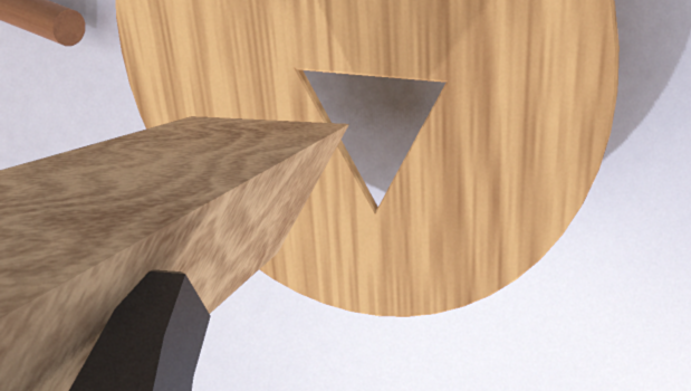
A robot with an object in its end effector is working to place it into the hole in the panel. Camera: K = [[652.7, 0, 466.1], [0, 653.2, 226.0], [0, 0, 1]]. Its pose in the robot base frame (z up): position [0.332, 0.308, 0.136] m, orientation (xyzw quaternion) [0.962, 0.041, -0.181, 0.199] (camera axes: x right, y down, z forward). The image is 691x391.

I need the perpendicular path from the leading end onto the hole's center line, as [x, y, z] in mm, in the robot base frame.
[5.6, 2.2, 0.0]

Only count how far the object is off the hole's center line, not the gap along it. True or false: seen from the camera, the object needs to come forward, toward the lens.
True

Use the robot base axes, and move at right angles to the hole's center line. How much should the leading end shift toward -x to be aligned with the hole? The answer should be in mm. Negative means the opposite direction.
-5.6

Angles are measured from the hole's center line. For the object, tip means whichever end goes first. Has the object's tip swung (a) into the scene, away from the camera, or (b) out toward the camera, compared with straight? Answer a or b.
a

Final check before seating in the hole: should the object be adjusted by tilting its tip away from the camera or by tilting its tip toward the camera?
It should be adjusted by tilting its tip 16.3° toward the camera.
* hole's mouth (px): (370, 123)
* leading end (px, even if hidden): (274, 164)
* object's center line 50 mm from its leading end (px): (71, 277)
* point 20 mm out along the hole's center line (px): (311, 152)
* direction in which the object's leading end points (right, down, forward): [0.10, -0.30, 0.95]
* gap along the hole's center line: 22.5 mm
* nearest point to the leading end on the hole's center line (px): (302, 156)
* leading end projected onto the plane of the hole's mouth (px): (345, 131)
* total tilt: 16.4 degrees
